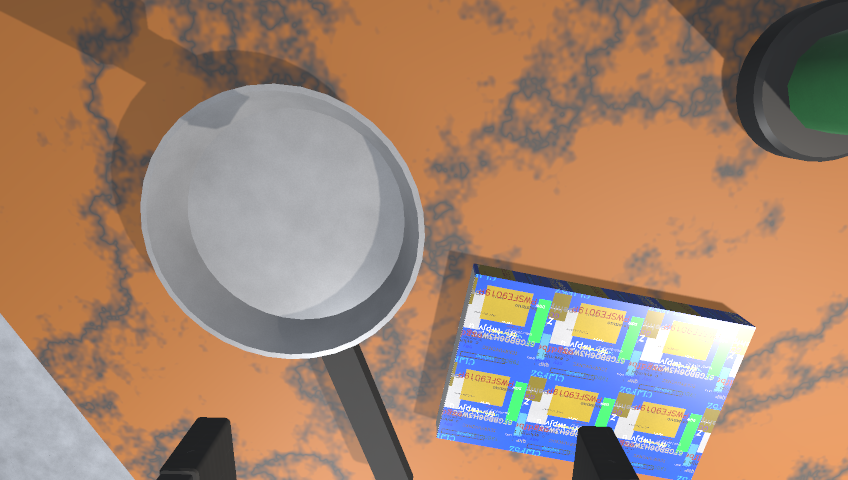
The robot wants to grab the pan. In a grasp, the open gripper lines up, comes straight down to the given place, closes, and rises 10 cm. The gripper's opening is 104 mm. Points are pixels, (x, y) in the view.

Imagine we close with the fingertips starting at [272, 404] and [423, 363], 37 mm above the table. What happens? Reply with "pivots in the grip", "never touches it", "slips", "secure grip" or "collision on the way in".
never touches it
